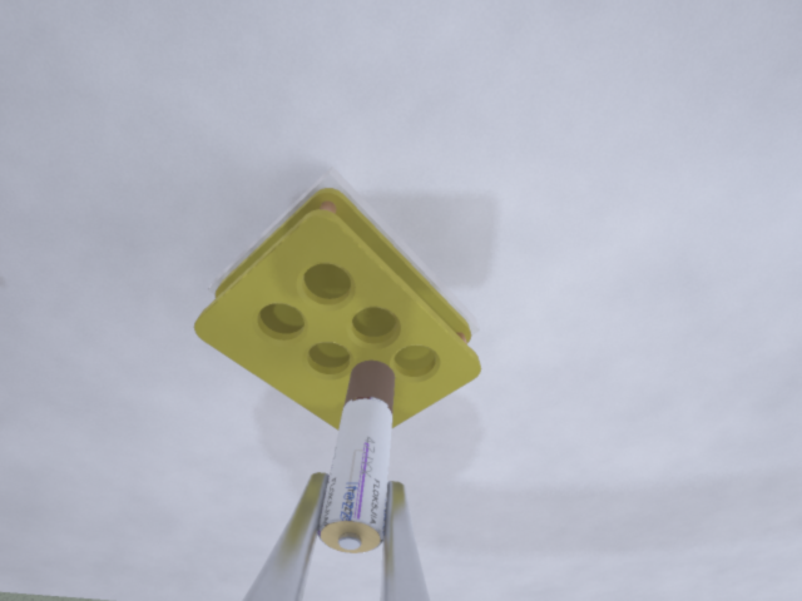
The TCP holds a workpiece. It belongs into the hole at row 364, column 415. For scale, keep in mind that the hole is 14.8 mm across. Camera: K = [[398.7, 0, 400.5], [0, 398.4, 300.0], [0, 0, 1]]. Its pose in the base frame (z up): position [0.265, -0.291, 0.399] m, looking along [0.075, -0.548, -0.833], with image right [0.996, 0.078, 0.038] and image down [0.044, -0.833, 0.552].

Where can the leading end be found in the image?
[372, 376]
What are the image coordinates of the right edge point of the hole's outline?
[436, 363]
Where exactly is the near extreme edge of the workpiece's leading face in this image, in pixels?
[371, 359]
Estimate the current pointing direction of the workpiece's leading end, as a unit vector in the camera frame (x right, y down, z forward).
[0.04, -0.54, 0.84]
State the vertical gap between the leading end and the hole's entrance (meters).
0.0093 m
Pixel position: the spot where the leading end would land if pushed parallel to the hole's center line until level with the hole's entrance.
[373, 357]
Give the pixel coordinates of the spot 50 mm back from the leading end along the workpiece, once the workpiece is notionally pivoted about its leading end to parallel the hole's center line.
[368, 540]
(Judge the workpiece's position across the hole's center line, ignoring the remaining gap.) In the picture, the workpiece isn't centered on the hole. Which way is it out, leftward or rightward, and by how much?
Leftward, 14.2 mm
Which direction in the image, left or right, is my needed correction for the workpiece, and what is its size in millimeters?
Right, 14.2 mm
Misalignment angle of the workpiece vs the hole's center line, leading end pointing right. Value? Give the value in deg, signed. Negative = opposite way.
4
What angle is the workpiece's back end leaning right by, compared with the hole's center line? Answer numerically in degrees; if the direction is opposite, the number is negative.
-4
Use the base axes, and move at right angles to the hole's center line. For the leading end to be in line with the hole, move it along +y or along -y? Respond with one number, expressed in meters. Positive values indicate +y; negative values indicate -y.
-0.0027
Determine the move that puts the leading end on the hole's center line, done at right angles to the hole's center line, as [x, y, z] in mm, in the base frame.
[14.5, -2.7, 0.0]
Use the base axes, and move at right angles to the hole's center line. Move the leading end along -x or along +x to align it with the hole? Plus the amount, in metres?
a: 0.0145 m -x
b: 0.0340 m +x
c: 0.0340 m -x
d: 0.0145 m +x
d
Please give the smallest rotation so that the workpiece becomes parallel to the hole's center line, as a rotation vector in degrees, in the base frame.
[1, 4, 0]
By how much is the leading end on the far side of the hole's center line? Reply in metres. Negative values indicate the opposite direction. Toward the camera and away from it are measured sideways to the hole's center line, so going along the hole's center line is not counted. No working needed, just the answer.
-0.0041
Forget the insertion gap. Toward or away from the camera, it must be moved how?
Away from the camera
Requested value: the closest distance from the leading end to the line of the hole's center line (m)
0.0147 m
